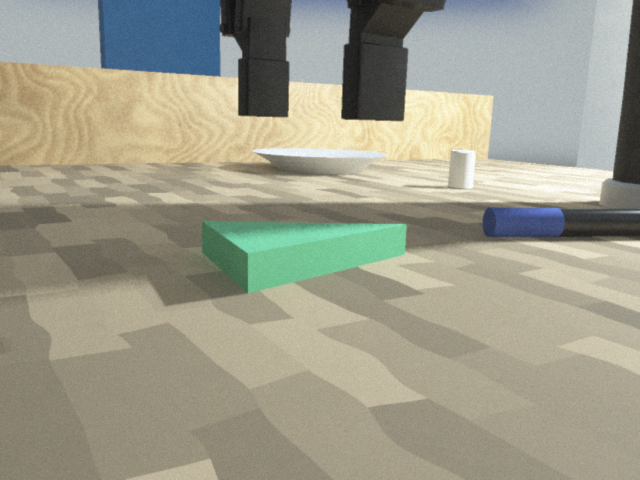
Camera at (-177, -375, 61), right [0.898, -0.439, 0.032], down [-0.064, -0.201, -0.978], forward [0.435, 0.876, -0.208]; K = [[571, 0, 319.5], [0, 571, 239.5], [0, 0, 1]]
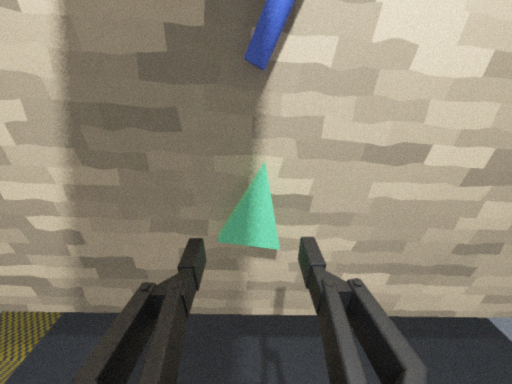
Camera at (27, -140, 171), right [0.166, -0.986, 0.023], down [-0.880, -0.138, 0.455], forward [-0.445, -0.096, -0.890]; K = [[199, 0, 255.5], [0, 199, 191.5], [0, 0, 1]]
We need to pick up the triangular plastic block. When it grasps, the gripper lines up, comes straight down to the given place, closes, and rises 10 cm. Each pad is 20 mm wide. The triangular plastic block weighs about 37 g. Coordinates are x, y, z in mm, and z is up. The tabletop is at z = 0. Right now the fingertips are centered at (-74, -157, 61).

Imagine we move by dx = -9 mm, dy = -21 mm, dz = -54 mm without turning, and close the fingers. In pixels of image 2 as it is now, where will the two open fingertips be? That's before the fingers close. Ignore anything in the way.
(236, 220) and (304, 219)

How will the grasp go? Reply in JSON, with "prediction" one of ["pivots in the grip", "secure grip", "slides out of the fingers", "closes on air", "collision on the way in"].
{"prediction": "collision on the way in"}

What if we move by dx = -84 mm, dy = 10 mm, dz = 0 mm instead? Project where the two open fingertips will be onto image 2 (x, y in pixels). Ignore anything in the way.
(189, 317) and (264, 316)

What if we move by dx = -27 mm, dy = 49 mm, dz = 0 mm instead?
(138, 269) and (228, 267)

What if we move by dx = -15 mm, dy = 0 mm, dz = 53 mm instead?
(182, 343) and (313, 340)

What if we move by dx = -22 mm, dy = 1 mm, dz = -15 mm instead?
(206, 257) and (287, 255)
